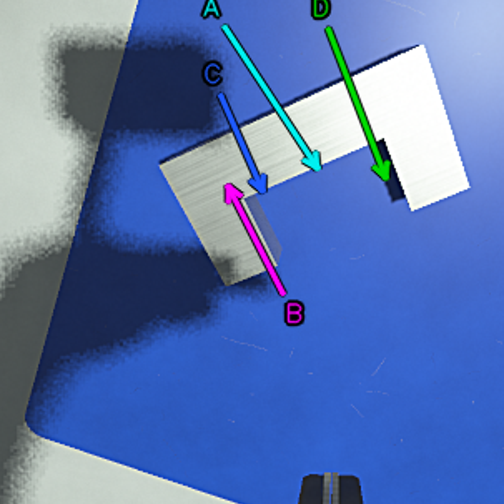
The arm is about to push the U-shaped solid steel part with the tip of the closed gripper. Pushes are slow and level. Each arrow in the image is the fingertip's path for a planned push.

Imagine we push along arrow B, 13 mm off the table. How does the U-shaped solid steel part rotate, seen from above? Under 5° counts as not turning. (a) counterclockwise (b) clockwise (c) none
b

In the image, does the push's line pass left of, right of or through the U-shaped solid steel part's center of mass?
Left of it

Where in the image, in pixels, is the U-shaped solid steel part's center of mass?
(311, 158)

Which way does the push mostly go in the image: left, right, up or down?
up

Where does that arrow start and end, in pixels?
From (282, 293) to (228, 186)
